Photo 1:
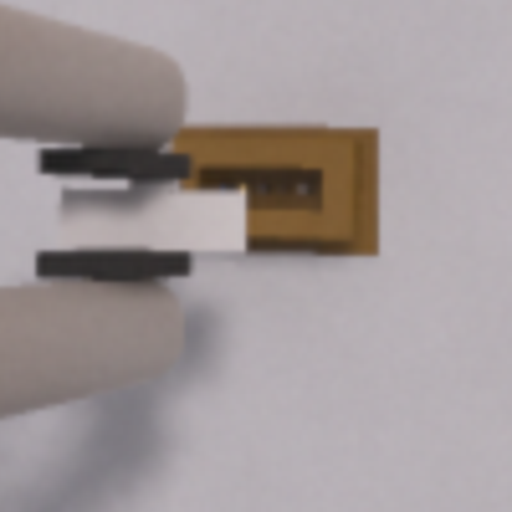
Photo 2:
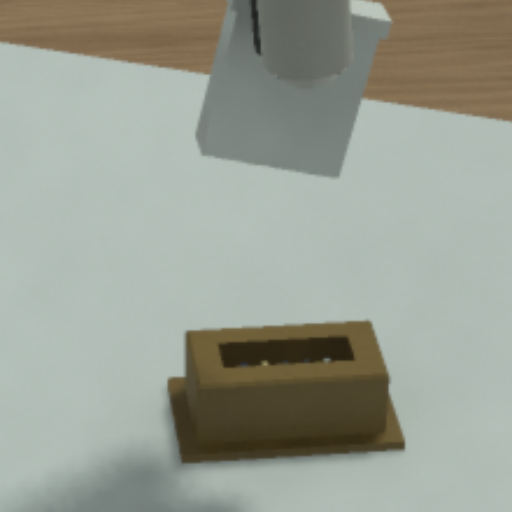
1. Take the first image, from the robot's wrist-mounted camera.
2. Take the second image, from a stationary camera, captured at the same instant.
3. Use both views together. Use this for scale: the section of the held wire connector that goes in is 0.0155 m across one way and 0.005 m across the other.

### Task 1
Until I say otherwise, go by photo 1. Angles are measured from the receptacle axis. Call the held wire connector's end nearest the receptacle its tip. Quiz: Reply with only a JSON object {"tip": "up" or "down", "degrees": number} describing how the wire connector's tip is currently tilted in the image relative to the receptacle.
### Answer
{"tip": "down", "degrees": 5}

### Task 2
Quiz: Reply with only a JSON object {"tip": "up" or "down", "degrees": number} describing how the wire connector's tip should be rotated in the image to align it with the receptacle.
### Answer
{"tip": "up", "degrees": 5}

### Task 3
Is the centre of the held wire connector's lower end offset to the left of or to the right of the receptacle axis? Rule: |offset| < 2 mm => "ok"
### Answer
left

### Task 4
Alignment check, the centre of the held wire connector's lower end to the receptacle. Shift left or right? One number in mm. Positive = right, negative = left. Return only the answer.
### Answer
+4.1

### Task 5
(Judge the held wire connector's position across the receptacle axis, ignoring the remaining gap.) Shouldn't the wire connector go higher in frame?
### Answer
Yes

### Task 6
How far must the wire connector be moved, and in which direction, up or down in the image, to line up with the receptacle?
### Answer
5.4 mm up

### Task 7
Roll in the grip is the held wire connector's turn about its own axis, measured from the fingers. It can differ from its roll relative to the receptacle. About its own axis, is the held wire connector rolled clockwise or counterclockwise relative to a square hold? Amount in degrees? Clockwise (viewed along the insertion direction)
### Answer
clockwise, 1°

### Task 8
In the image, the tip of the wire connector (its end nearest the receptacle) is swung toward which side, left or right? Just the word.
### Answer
left

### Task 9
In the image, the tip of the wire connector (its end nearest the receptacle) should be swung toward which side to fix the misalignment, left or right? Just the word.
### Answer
right
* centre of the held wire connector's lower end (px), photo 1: x=161, y=234
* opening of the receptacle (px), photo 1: x=259, y=188
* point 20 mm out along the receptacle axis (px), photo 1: x=220, y=185
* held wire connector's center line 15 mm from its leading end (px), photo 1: x=155, y=222
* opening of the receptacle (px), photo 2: x=286, y=351
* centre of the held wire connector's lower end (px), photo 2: x=266, y=158
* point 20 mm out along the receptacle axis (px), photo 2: x=292, y=204
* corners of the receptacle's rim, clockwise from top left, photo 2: x=217, y=343, x=347, y=335, x=355, y=360, x=223, y=367
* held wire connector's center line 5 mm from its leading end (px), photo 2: x=277, y=116
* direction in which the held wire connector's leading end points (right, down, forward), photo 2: [-0.23, 0.83, 0.50]
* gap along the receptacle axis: 28.9 mm
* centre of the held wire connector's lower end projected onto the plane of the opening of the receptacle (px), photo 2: x=259, y=379
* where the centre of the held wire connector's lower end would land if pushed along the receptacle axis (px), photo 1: x=227, y=232

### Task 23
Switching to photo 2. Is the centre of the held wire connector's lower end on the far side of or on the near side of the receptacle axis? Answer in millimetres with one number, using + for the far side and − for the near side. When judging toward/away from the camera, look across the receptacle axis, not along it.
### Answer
-6.0
